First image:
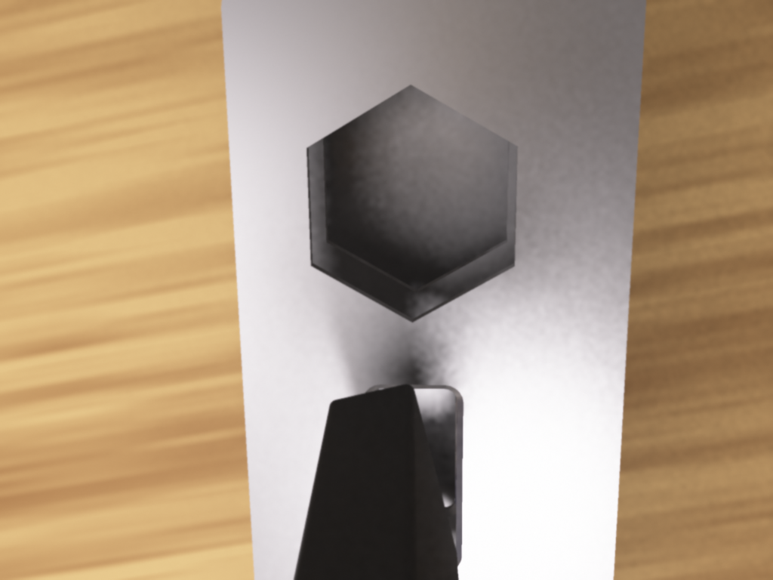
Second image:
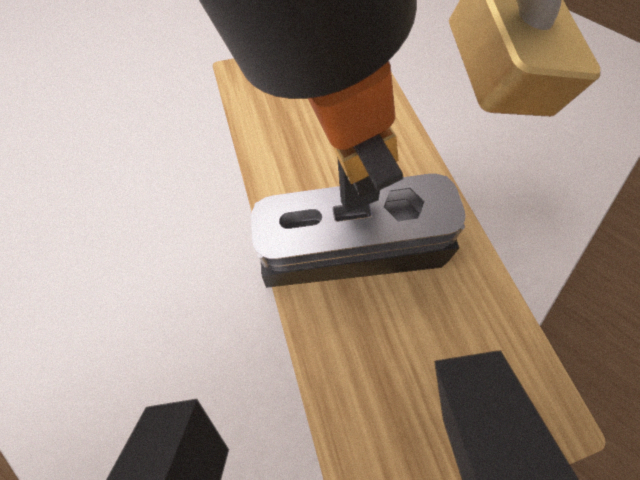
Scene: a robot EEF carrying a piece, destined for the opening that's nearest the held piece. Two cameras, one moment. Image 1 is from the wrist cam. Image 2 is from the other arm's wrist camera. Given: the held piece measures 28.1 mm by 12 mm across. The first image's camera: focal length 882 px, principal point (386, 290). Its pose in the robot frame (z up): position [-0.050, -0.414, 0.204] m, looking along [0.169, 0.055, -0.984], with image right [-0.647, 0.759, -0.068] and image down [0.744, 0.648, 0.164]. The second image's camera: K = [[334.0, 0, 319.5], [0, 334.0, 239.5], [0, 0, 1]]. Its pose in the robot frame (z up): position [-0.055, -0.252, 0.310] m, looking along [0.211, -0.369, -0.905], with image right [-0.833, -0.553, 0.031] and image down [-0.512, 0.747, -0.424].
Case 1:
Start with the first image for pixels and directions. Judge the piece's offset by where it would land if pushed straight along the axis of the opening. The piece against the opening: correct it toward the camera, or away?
away

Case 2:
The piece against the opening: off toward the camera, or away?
toward the camera
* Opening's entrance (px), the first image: (413, 480)
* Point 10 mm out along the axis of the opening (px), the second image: (352, 205)

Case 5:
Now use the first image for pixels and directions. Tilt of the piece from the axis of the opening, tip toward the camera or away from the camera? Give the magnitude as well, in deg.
2° toward

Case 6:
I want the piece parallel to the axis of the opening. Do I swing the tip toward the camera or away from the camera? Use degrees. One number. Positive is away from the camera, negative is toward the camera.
2
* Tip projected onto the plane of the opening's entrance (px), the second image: (358, 208)

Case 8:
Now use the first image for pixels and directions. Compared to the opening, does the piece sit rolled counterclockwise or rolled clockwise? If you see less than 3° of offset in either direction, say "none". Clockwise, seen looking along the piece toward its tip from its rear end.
Counterclockwise

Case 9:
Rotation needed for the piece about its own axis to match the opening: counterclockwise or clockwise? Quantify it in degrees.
13° clockwise
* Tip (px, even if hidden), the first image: (394, 479)

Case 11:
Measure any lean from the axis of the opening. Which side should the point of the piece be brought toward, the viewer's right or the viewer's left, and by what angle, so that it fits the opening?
The viewer's right, 3°

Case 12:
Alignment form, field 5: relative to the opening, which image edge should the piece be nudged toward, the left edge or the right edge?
Right edge
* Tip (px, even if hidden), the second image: (359, 200)
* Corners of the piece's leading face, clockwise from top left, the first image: (334, 402), (408, 386), (452, 552), (381, 567)
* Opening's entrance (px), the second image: (352, 211)
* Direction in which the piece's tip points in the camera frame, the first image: [0.02, -0.29, 0.96]
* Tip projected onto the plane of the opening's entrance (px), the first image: (399, 445)
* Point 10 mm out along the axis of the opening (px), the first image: (410, 513)
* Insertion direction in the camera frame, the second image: [0.06, 0.41, 0.91]
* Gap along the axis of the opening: 11.5 mm
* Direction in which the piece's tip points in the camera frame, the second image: [0.09, 0.37, 0.92]
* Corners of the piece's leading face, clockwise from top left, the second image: (341, 201), (372, 189), (378, 200), (346, 212)

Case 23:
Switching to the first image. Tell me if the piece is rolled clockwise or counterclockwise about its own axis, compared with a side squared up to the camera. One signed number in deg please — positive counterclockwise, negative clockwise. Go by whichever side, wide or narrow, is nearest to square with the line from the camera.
15
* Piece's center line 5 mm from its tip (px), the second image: (359, 197)

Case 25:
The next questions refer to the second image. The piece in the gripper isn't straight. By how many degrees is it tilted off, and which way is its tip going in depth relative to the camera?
3°, tip away from the camera
